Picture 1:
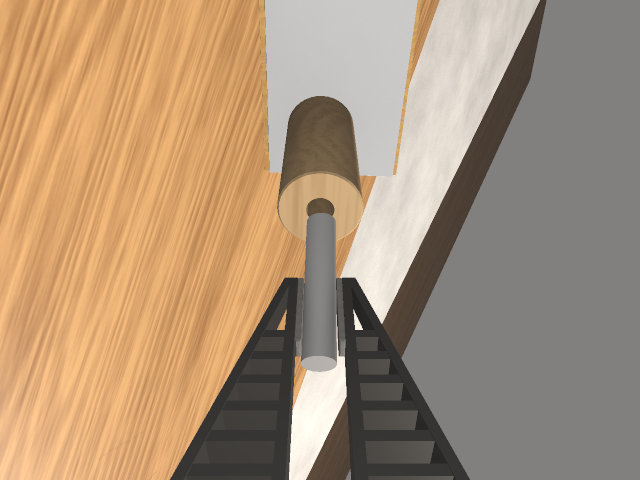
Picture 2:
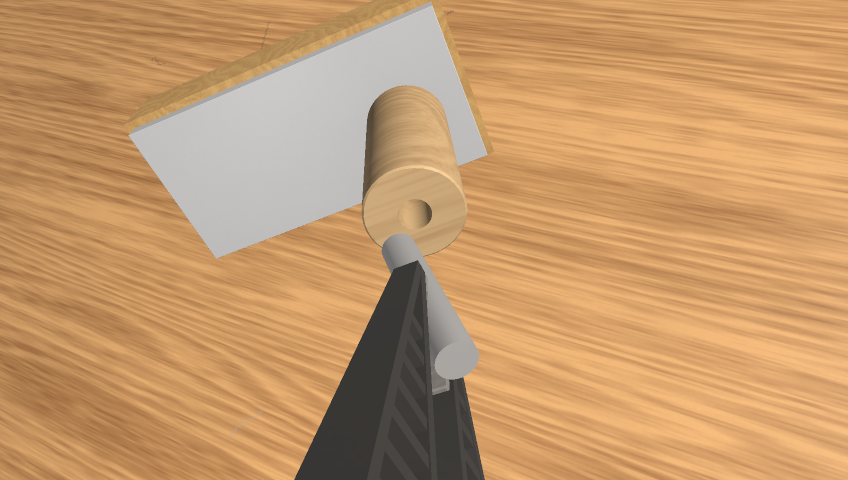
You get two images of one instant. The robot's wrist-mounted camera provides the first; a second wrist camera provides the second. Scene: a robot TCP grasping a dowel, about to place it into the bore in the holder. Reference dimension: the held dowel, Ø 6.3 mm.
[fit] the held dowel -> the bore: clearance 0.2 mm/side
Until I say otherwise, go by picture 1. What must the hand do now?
Swing the dowel's back end 13.5° toward the viewer, pivoting on its tip. Shift the dowel 3.5 mm away from the viewer. Then guide it straight in.
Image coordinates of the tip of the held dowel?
(321, 222)
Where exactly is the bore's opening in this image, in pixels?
(320, 210)
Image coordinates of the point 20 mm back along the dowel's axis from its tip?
(319, 301)
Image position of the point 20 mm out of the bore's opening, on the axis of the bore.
(319, 263)
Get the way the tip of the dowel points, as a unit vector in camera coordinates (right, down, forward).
[0.02, -0.77, 0.64]
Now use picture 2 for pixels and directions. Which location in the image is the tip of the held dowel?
(398, 249)
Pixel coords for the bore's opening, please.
(414, 214)
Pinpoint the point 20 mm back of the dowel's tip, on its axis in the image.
(430, 309)
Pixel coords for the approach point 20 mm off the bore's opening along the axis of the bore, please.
(420, 274)
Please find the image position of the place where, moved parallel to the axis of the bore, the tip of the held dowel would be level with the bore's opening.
(397, 220)
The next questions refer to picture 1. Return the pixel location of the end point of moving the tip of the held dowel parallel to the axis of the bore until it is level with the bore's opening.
(321, 197)
